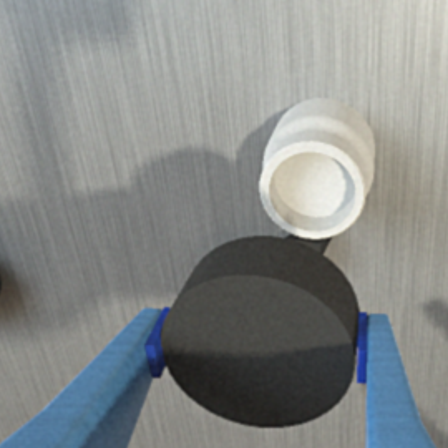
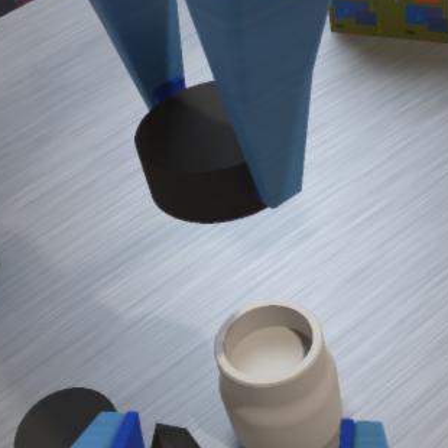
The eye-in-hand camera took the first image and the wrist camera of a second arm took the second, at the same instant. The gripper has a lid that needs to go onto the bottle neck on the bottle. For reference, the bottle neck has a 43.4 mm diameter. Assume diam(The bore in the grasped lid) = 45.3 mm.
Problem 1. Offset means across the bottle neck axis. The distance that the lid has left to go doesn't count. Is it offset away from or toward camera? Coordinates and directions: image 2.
Away

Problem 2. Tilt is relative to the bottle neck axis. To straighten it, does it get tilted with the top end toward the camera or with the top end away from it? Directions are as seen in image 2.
Top toward

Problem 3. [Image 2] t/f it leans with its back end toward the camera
false
